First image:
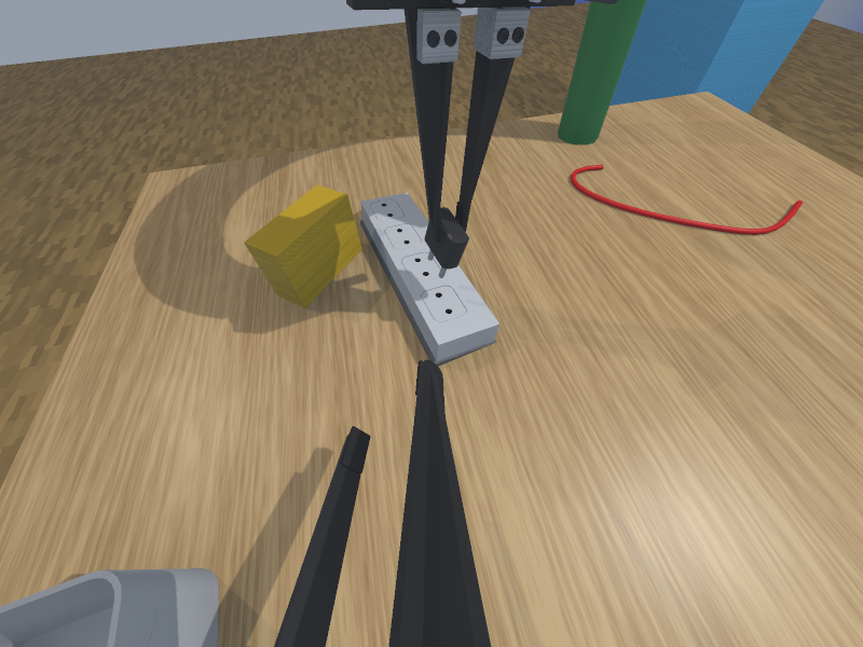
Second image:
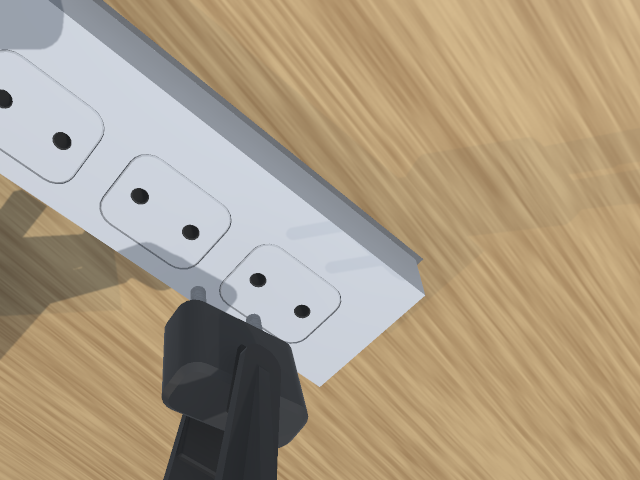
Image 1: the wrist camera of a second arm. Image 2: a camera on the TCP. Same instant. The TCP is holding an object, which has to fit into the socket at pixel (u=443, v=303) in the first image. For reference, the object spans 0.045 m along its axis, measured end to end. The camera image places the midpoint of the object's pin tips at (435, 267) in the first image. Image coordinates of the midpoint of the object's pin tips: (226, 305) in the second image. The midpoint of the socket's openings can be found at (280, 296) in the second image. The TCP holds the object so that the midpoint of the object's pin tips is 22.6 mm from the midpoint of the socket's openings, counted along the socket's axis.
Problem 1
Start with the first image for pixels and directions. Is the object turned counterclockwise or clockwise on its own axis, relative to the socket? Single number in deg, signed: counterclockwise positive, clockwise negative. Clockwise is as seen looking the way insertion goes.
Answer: 4
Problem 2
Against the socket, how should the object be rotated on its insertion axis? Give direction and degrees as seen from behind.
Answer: Clockwise 4°
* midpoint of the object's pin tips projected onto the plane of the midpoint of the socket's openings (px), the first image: (433, 287)
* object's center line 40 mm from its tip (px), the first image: (449, 228)
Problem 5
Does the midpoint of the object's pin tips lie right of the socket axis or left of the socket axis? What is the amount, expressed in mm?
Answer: left, 9.3 mm
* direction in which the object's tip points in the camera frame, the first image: [-0.24, 0.54, 0.81]
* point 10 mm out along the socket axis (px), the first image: (444, 294)
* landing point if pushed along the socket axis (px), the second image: (235, 265)
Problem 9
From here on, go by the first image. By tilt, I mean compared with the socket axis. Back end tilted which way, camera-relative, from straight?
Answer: Toward the camera.
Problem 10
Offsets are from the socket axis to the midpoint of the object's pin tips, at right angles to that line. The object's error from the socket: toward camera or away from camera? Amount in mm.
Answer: Away from camera, 16.2 mm.
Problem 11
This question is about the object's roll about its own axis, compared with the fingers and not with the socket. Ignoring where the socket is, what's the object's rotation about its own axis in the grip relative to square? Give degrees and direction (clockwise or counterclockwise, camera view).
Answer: 3° counterclockwise
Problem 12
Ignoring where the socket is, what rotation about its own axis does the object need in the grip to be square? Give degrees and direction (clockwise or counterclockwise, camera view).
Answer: 3° clockwise
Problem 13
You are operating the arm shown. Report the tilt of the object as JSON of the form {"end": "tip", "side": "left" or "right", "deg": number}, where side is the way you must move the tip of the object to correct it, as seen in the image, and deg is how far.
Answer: {"end": "tip", "side": "right", "deg": 11}
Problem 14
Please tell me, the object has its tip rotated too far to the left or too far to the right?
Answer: Too far to the left.
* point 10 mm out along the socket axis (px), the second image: (278, 313)
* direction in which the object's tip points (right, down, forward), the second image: [-0.18, -0.46, 0.87]
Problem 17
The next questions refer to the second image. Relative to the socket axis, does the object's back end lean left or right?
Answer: right
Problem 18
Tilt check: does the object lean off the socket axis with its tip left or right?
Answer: left
